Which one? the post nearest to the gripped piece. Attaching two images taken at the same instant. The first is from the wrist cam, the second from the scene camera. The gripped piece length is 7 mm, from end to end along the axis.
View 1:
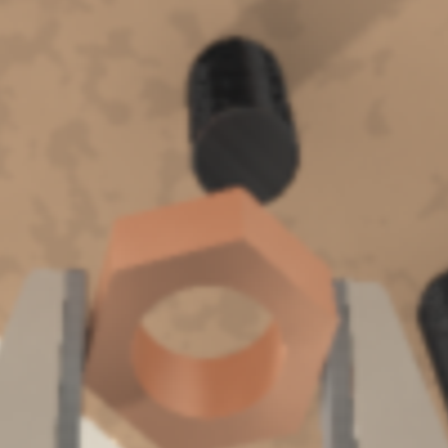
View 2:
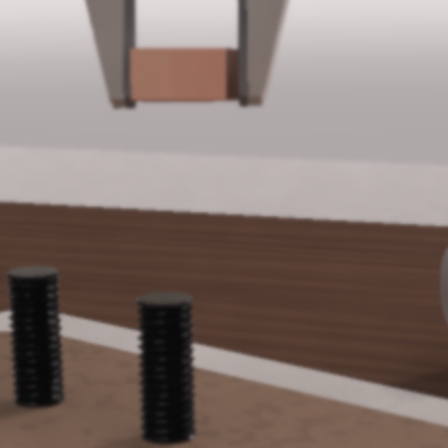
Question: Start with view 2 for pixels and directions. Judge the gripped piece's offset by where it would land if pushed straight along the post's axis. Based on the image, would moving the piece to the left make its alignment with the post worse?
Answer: No

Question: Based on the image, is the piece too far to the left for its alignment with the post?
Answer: No

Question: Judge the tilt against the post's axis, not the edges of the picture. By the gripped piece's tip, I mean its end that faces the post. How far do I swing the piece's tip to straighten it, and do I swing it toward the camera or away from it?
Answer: 6°, away from the camera

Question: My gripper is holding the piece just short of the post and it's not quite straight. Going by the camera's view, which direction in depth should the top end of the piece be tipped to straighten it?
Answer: Toward the camera

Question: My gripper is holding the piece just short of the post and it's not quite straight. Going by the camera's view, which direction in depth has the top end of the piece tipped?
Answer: Away from the camera
